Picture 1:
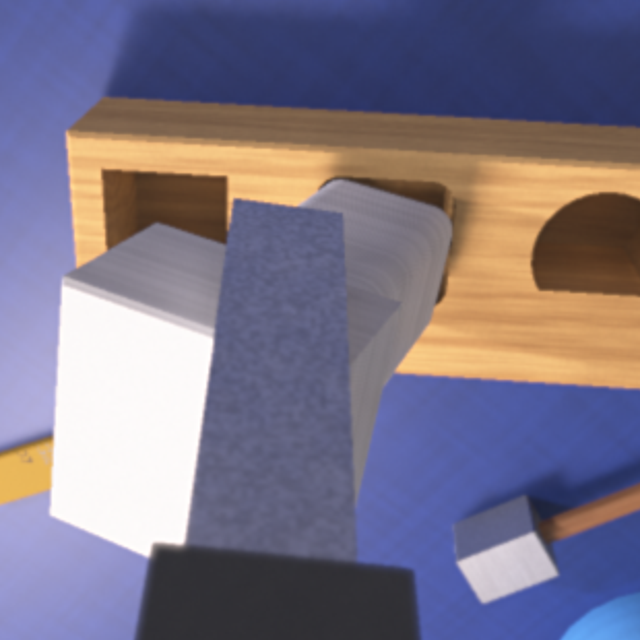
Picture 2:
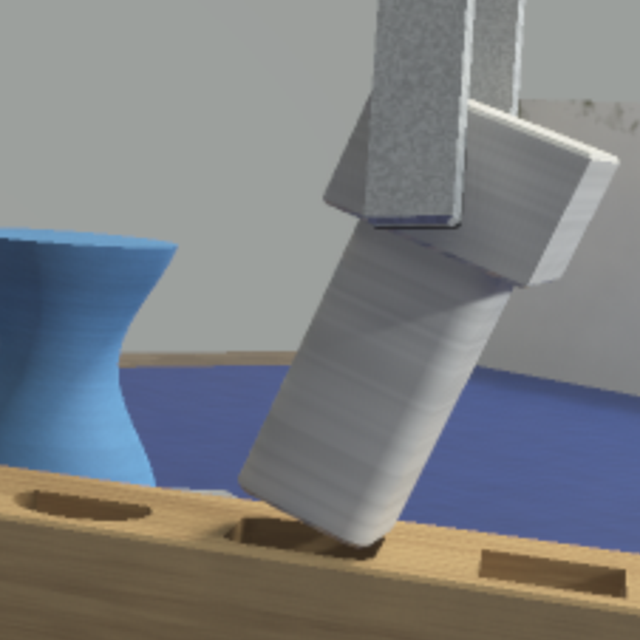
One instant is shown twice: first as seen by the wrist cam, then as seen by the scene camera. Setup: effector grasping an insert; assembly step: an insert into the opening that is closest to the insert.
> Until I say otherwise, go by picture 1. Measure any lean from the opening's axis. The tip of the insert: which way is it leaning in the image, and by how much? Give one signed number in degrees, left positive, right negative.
-18°
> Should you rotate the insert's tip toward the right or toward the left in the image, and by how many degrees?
Toward the left, 18°
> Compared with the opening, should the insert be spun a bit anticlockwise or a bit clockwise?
anticlockwise
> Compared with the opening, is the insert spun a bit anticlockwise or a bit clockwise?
clockwise
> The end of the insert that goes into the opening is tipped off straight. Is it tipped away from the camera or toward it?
away
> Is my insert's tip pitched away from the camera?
Yes.
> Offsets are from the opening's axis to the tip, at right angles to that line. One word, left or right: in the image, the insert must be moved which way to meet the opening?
right
